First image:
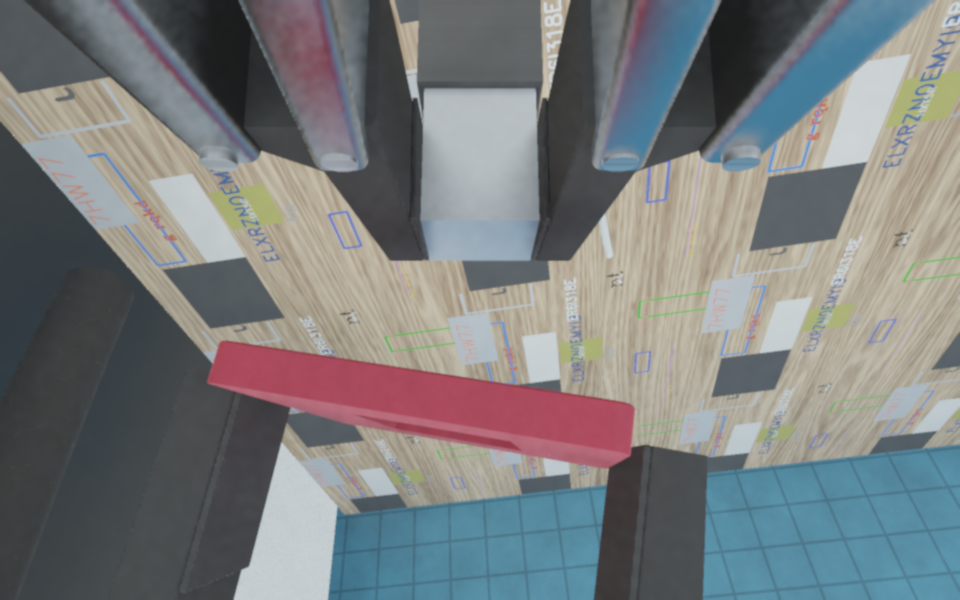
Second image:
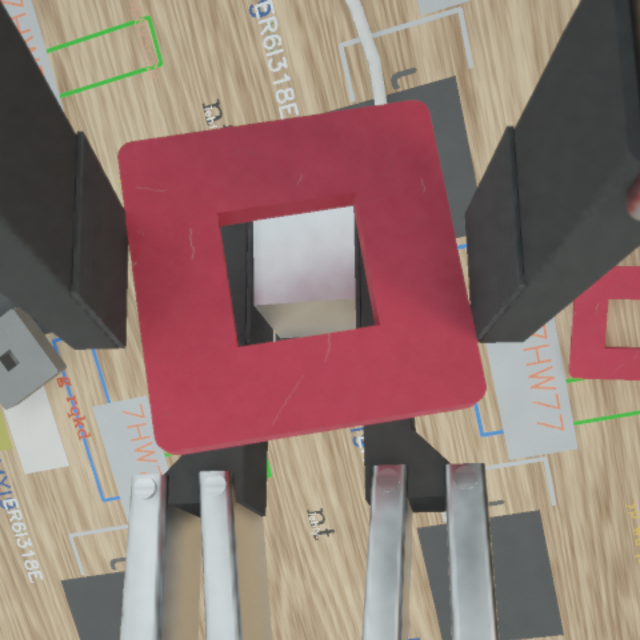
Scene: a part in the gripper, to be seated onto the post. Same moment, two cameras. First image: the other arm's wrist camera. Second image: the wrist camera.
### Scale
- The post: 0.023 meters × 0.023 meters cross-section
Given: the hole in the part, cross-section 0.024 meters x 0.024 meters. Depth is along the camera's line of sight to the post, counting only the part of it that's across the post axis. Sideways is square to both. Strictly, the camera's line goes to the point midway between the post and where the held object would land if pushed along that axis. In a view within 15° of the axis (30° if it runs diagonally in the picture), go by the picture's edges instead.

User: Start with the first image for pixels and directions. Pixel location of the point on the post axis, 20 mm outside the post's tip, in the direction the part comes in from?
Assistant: [479, 334]

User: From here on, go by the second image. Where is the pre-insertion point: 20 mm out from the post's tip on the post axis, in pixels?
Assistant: [286, 216]

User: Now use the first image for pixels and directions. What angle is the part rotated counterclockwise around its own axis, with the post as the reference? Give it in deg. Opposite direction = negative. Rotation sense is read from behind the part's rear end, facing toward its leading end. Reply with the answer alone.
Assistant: 8

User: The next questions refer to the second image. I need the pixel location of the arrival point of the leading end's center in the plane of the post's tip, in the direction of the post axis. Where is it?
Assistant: [326, 331]

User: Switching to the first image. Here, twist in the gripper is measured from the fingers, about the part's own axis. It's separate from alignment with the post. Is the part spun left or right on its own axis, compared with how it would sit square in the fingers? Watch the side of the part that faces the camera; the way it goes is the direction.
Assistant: left

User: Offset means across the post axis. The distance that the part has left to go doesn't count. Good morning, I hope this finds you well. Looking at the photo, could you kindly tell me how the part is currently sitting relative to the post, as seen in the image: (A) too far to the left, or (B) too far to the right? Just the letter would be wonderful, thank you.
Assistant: A

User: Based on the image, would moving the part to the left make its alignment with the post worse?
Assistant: Yes

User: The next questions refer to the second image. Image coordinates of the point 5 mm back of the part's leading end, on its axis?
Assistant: [297, 269]

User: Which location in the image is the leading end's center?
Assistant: [297, 279]

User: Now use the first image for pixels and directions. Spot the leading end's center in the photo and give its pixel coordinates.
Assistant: [451, 399]

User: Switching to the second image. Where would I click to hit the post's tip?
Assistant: [303, 252]

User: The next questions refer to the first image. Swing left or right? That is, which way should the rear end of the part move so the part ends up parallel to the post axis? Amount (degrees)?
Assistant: right, 10°

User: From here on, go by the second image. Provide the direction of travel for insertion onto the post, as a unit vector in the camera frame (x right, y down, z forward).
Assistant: [0.17, 0.18, 0.97]

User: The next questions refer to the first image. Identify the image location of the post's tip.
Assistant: [479, 242]

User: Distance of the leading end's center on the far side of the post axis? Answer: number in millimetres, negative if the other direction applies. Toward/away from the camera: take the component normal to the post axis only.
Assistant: -18.4

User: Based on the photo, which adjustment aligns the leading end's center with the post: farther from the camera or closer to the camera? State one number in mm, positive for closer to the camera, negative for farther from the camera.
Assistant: -18.4

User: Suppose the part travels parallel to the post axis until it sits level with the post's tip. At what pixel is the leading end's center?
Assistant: [454, 205]

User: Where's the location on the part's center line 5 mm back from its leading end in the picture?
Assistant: [446, 429]
